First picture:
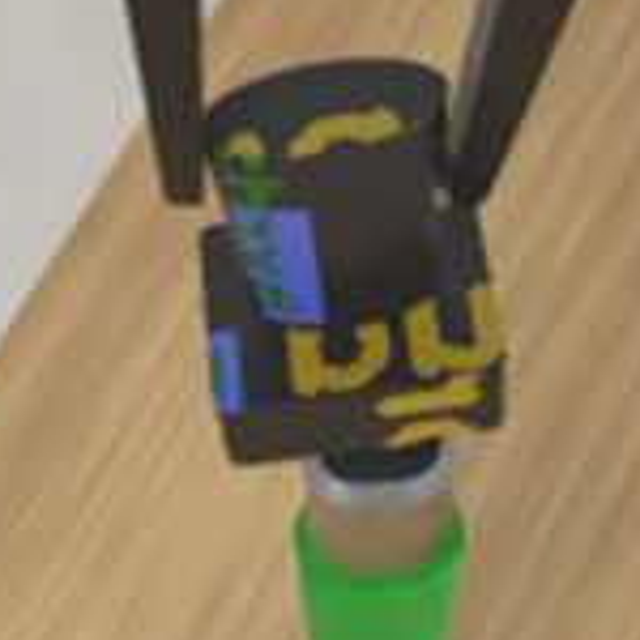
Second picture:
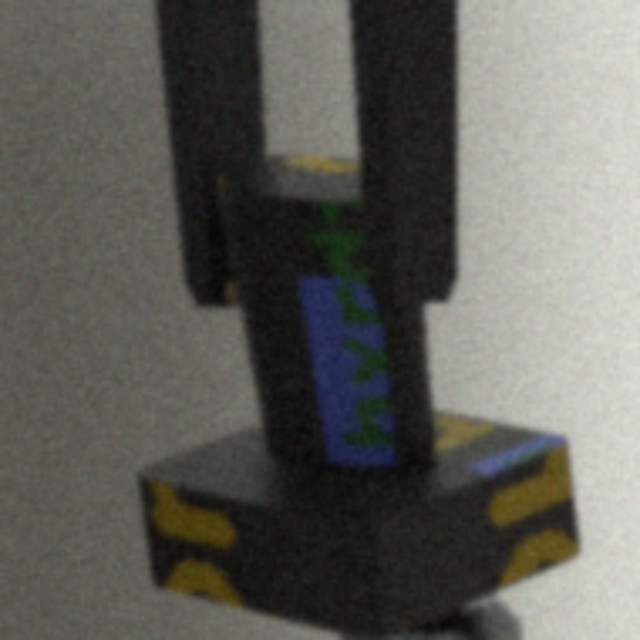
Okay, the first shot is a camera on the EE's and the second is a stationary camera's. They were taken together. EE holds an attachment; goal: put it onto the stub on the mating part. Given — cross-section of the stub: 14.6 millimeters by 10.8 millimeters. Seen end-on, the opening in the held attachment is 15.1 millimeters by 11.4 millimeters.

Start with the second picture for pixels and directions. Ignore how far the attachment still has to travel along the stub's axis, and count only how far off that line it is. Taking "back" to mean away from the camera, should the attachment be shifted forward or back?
back
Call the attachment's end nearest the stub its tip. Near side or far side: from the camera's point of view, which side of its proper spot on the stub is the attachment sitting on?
Near side
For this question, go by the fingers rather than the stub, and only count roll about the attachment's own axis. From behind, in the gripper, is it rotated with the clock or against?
against
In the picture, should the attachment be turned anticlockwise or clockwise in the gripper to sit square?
clockwise
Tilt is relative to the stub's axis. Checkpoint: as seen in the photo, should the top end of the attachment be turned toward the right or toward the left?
right
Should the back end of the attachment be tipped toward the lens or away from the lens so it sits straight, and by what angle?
Away from the lens, 9.2°
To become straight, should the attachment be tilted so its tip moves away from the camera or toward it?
It should be tilted so its tip moves toward the camera.
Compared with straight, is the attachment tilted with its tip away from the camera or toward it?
It's tilted with its tip away from the camera.
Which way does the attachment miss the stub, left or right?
left
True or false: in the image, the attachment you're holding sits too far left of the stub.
True
